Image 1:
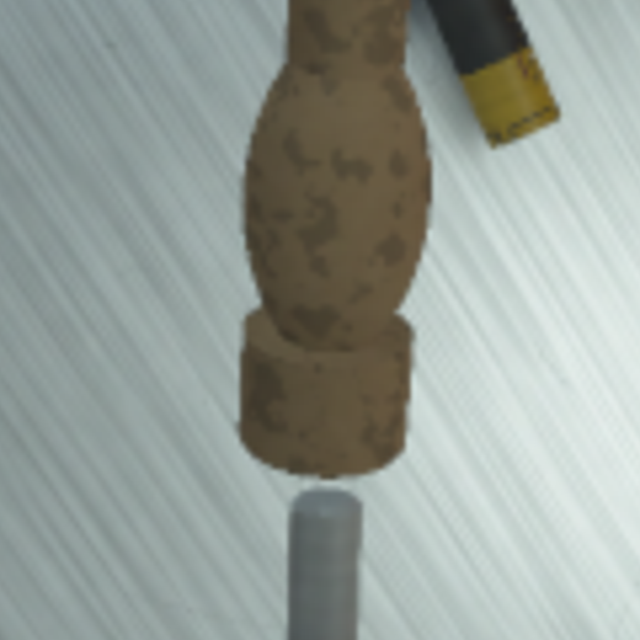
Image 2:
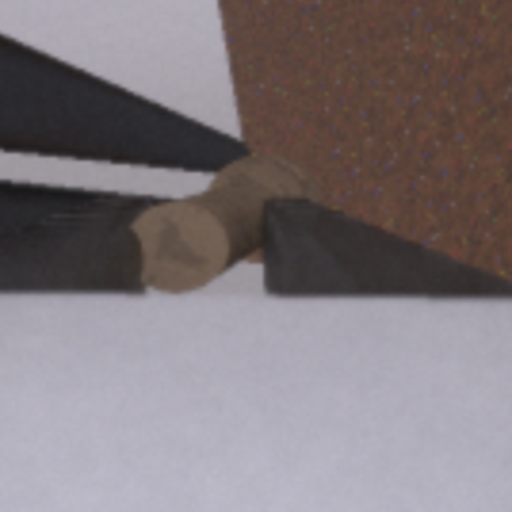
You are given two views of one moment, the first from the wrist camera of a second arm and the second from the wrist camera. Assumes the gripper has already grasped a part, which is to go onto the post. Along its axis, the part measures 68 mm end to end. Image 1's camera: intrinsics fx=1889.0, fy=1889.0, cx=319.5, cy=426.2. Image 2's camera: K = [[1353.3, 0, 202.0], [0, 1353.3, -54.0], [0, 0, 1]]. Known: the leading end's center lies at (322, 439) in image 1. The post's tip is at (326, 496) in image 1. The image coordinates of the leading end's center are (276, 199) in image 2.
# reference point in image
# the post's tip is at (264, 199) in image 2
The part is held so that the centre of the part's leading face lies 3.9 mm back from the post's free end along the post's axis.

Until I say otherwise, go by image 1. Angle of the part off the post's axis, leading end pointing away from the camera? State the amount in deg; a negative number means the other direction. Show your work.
If it were straight, the part would be seen about 73° from end-on
It's seen about 62° from end-on
Its back end leans 73 - 62 = 11° closer to the camera, so its leading end points farther from the camera
Answer: 11
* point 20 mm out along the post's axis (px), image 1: (334, 226)
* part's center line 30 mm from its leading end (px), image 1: (346, 39)
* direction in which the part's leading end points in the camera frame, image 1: [-0.05, 0.88, 0.46]
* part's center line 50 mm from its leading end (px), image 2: (212, 230)
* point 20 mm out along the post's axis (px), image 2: (273, 209)
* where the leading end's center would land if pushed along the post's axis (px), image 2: (274, 198)
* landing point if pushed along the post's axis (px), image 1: (320, 490)
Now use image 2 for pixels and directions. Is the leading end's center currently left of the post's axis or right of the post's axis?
right
